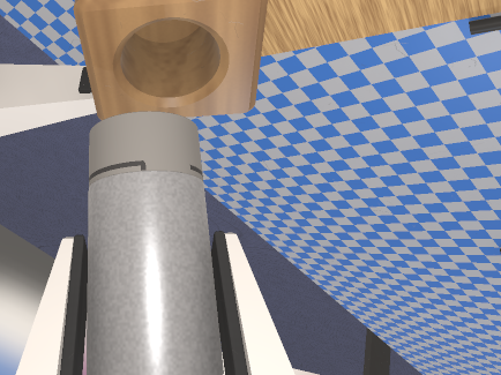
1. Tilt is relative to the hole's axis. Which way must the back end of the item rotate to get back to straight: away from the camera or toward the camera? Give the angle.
Toward the camera, 20°
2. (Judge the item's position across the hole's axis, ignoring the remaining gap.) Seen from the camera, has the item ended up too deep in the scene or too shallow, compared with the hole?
Too deep
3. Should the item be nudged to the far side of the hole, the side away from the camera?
No
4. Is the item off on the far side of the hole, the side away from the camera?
Yes
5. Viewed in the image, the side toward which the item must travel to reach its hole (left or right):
Right
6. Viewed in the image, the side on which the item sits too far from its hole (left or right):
Left
